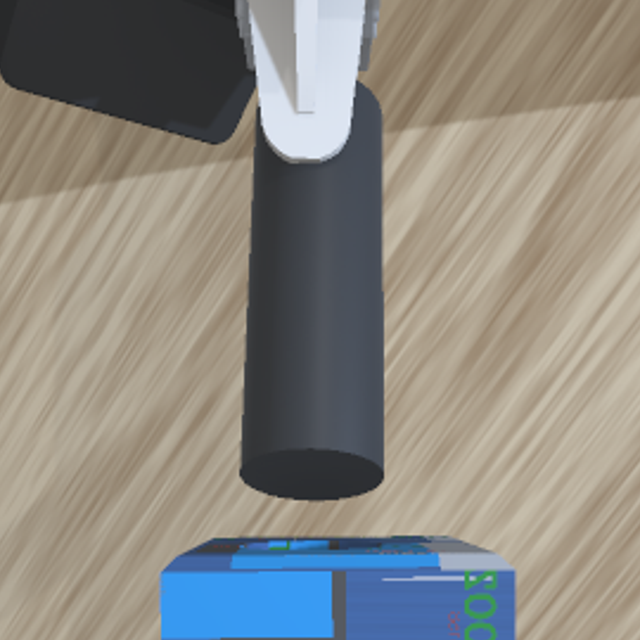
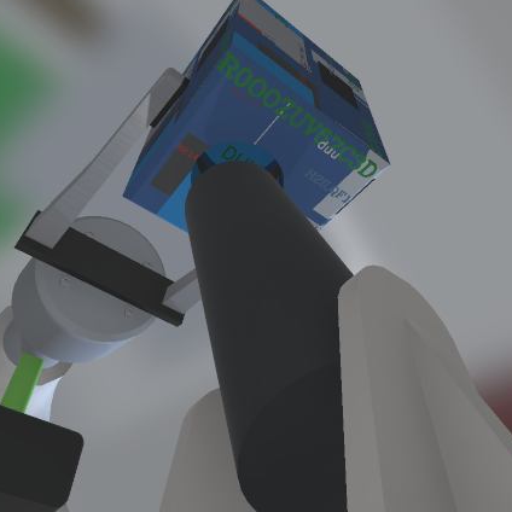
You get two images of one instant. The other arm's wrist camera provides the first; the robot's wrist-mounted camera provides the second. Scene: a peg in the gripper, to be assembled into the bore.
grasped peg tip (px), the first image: [312, 476]
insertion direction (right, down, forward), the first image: [0.01, 1.00, 0.06]
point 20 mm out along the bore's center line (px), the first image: [311, 436]
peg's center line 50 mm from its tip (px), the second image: [283, 310]
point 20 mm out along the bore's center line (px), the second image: [233, 226]
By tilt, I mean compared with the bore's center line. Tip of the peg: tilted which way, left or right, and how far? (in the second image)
12° to the left
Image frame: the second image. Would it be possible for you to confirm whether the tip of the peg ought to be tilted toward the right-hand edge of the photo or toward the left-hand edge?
It ought to be tilted toward the right-hand edge.
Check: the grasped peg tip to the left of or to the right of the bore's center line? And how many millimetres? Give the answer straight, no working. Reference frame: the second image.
0 mm
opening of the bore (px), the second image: [237, 182]
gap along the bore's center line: 13 mm
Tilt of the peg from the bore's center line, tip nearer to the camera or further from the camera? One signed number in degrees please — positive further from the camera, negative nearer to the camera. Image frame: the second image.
17
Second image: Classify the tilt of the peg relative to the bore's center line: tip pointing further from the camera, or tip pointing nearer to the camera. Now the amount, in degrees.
further, 17°
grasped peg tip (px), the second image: [234, 208]
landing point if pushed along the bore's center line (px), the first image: [312, 545]
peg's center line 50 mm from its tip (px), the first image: [316, 242]
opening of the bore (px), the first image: [312, 545]
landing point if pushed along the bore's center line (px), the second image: [237, 182]
